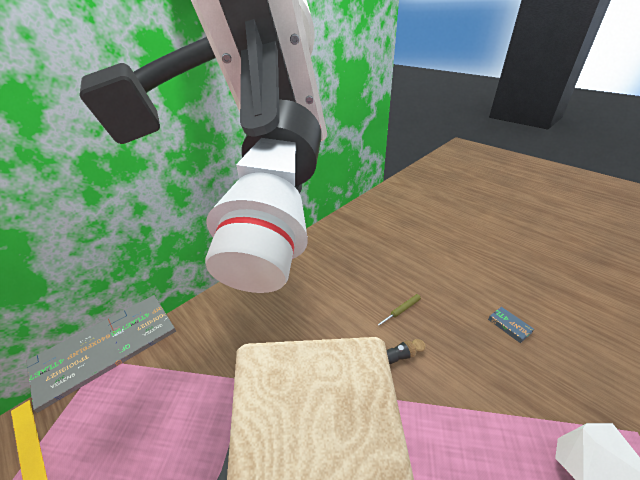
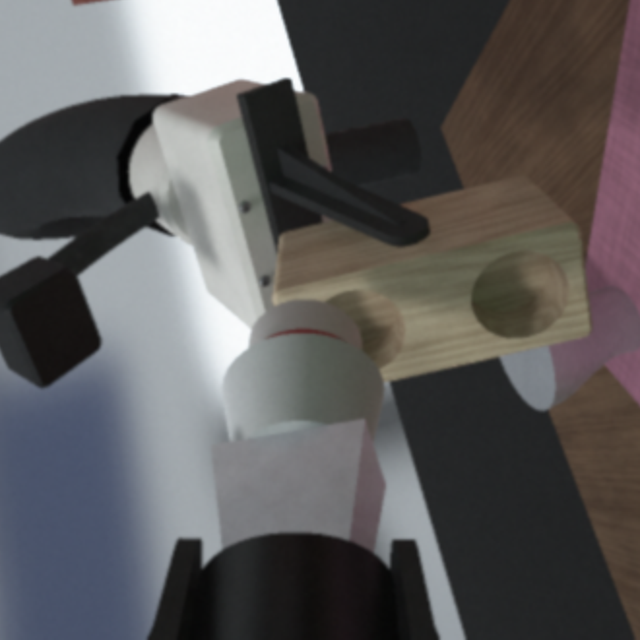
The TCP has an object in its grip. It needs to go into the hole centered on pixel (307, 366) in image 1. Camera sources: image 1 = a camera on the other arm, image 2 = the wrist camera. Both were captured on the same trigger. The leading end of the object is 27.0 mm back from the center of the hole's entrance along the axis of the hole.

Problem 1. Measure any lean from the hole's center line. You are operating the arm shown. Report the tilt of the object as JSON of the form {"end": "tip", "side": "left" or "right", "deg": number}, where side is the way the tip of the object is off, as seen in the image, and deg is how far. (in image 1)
{"end": "tip", "side": "left", "deg": 11}
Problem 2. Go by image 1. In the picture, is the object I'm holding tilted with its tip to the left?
Yes
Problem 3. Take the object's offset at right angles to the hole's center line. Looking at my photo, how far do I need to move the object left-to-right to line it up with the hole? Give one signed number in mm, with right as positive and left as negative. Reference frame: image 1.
+19.1 mm
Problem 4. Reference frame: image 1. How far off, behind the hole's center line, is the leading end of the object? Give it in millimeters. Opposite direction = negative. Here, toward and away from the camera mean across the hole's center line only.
-9.9
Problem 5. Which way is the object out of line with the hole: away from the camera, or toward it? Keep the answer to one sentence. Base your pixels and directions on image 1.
It is out of line toward the camera.
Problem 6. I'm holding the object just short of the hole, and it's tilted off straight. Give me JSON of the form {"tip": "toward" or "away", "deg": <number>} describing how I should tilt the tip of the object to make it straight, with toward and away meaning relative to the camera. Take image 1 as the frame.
{"tip": "toward", "deg": 4}
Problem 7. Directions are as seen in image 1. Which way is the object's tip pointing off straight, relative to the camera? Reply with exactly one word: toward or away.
away
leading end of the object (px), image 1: (246, 274)
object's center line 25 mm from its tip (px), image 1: (263, 215)
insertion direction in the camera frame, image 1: [0.08, 0.78, -0.63]
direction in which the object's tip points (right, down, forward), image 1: [-0.12, 0.80, -0.58]
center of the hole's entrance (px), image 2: (357, 333)
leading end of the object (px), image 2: (305, 339)
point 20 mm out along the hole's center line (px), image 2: (362, 375)
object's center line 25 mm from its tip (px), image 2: (302, 427)
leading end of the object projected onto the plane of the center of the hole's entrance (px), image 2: (306, 286)
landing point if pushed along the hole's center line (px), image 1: (240, 357)
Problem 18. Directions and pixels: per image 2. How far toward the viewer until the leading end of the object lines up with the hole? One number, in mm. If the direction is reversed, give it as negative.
-16.4
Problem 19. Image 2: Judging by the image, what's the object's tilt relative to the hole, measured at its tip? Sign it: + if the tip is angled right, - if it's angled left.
2°
